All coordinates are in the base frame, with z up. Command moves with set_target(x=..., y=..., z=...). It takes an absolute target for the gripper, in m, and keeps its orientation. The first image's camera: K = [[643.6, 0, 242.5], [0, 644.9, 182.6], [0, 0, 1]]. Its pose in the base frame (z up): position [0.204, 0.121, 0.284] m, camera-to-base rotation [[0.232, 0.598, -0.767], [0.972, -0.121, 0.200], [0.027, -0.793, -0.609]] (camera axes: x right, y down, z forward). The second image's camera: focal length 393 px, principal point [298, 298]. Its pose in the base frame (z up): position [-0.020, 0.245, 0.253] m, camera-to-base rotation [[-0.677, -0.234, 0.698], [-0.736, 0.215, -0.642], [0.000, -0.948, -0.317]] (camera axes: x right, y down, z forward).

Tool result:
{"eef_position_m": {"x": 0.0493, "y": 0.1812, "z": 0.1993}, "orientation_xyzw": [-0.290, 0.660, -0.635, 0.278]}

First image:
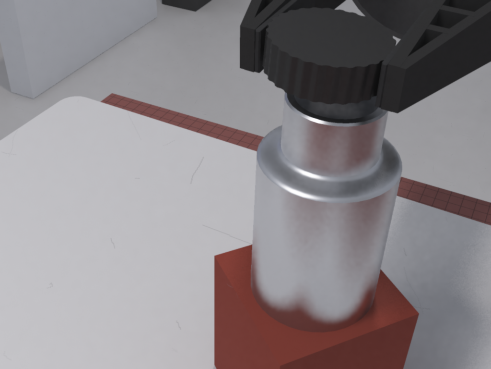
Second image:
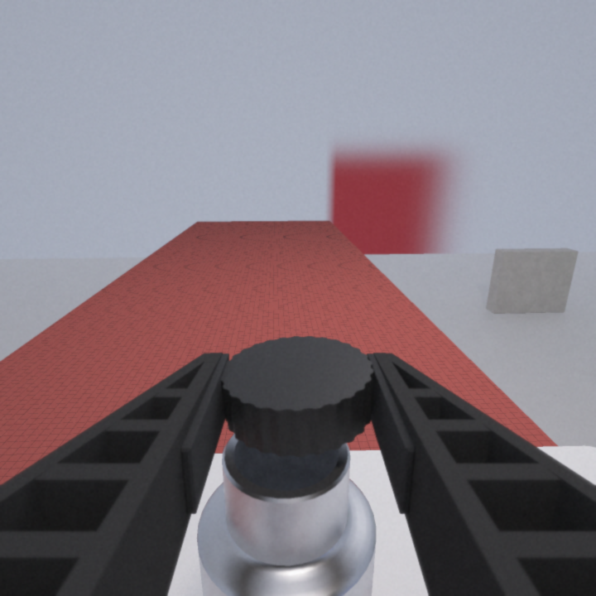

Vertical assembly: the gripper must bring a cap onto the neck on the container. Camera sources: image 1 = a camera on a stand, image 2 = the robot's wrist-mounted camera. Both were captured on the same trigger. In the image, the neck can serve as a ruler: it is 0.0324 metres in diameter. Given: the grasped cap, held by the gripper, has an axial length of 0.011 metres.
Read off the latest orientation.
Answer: [-0.290, 0.660, -0.635, 0.278]
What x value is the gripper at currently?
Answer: 0.0493 m
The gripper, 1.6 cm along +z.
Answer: set_target(x=0.0493, y=0.1812, z=0.2153)
